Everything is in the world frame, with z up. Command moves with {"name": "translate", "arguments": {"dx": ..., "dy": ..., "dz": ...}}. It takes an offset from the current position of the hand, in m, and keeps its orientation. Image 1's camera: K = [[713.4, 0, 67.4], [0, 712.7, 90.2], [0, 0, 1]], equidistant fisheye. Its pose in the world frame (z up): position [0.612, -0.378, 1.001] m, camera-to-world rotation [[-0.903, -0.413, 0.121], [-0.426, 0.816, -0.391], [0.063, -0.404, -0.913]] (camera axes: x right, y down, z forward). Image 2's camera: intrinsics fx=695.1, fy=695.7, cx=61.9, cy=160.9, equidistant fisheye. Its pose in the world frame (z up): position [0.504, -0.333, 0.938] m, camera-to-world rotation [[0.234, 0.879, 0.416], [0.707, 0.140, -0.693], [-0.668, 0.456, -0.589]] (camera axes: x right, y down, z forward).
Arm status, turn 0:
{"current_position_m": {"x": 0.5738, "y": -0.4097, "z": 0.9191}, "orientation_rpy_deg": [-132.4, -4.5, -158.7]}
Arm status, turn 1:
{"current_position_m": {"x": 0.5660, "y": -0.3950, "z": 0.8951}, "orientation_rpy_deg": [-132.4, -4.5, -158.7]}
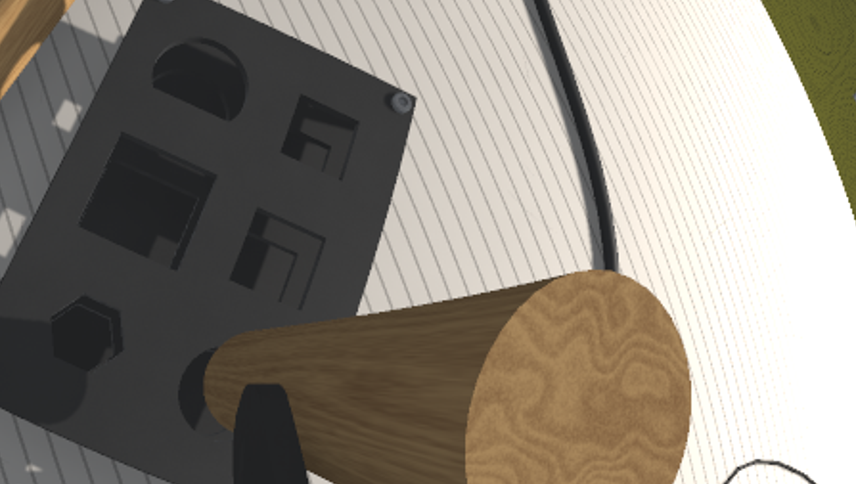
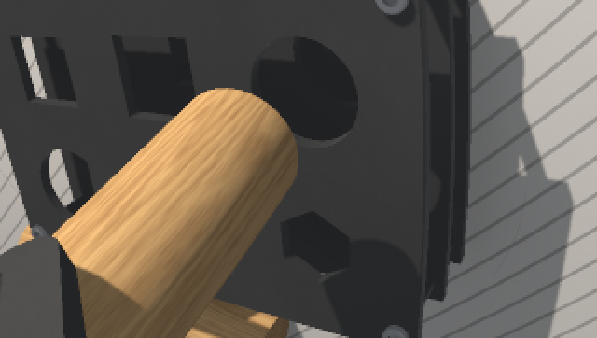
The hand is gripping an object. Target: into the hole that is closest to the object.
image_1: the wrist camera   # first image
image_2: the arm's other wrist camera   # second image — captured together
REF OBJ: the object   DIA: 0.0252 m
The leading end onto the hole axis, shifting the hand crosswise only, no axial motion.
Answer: {"name": "translate", "arguments": {"dx": -0.0008, "dy": 0.0021, "dz": 0.0000}}
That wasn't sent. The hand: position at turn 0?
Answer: {"x": 0.5738, "y": -0.4097, "z": 0.9191}
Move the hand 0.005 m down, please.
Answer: {"name": "translate", "arguments": {"dx": 0.0000, "dy": 0.0000, "dz": -0.0050}}
